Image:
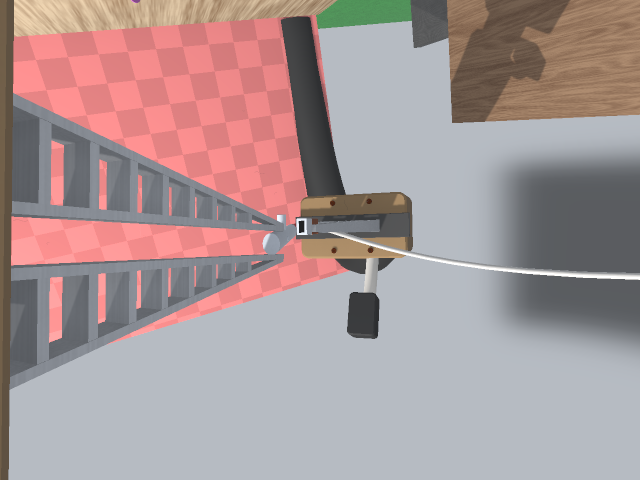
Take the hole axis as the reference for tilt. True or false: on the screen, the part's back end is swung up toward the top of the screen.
False
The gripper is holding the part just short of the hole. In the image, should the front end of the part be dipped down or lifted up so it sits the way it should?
down
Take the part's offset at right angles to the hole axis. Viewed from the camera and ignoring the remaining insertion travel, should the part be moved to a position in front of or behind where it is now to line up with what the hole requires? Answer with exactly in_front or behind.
in_front
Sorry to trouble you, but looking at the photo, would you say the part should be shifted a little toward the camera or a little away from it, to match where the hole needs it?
toward
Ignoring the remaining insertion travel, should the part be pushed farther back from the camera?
No.
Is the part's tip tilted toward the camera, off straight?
No.
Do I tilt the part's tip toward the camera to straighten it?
Yes.
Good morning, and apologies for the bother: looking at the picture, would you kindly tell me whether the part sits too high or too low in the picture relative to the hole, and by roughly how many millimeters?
Too low, by 1 mm
